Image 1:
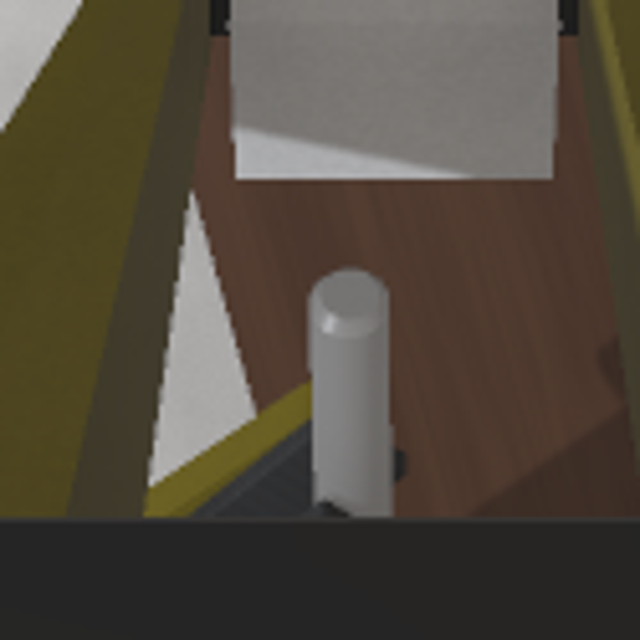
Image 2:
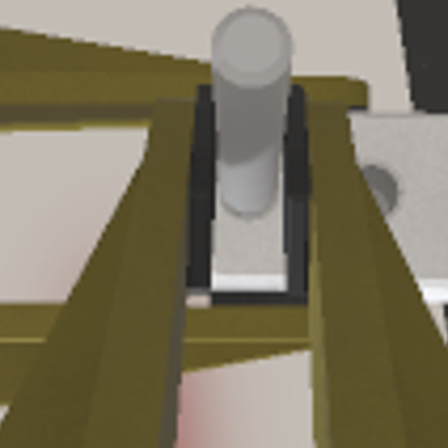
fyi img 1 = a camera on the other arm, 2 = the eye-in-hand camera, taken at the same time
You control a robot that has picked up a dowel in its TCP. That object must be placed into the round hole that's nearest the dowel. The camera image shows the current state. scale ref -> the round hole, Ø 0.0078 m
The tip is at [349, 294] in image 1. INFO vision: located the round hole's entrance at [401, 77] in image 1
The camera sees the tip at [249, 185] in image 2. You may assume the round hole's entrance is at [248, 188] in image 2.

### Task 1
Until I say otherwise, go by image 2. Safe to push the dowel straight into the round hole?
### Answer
Not yet. Move the dowel 4.7 mm toward the top of the picture. Then push it straight in.

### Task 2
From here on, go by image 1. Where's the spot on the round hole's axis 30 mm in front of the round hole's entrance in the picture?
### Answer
[401, 329]

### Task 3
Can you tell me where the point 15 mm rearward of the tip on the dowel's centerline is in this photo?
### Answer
[351, 409]

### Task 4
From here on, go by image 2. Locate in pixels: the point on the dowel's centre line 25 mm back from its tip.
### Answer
[250, 141]

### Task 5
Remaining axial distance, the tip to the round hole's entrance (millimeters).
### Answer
25.7 mm

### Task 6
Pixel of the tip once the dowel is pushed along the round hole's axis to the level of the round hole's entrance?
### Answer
[249, 221]

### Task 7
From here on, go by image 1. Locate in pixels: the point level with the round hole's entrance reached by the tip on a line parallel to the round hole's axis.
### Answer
[346, 76]

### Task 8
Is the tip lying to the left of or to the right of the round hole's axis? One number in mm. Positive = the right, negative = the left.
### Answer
-4.7
